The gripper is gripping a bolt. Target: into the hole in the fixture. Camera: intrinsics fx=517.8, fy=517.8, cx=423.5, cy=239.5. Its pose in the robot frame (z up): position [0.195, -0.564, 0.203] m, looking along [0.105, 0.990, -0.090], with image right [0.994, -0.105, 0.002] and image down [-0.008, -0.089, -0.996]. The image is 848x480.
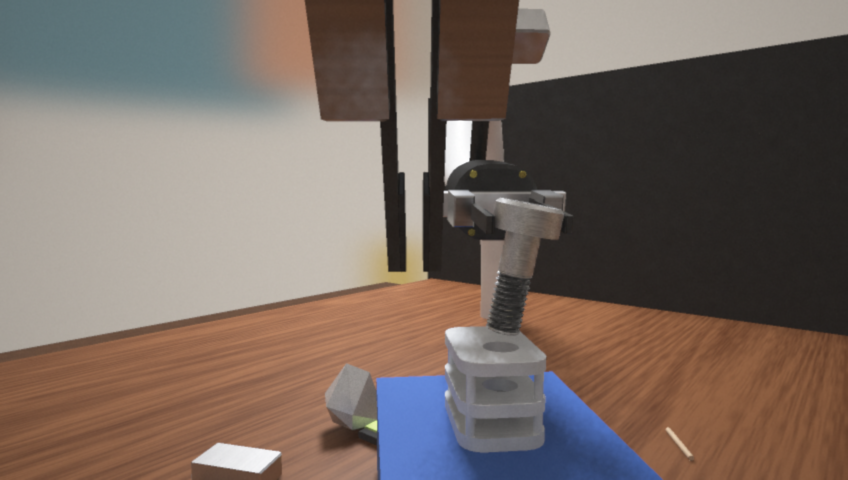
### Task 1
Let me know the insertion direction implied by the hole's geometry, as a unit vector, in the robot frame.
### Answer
[0.00, 0.00, -1.00]
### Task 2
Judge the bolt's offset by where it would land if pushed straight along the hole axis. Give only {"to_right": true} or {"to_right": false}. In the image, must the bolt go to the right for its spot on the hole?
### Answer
{"to_right": false}
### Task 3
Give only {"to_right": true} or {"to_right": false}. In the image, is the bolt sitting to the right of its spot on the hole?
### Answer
{"to_right": true}
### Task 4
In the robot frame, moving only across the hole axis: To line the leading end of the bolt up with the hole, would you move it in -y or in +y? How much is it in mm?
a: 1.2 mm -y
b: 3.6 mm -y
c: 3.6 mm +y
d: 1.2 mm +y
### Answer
b
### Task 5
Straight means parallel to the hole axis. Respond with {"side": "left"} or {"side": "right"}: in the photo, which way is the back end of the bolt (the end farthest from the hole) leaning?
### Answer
{"side": "right"}
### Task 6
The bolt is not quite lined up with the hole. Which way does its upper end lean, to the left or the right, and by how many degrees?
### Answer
To the right, 11.1°
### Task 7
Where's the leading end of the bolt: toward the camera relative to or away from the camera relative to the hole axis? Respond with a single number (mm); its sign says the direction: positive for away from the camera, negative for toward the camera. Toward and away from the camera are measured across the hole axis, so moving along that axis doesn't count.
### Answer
4.0
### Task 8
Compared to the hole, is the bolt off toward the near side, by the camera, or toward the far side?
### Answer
Toward the far side, 4.0 mm.
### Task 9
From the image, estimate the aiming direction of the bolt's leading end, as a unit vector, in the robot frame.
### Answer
[-0.18, 0.06, -0.98]
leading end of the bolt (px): [502, 329]
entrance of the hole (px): [500, 346]
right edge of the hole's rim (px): [518, 347]
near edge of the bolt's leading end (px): [502, 334]
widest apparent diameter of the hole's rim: 36 px
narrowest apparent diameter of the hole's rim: 10 px
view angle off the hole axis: 73.4°
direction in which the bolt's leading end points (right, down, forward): [-0.19, 0.97, 0.13]
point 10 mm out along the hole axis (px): [500, 329]
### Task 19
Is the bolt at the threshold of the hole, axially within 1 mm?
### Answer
no
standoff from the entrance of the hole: 8.7 mm
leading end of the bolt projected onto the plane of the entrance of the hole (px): [502, 344]
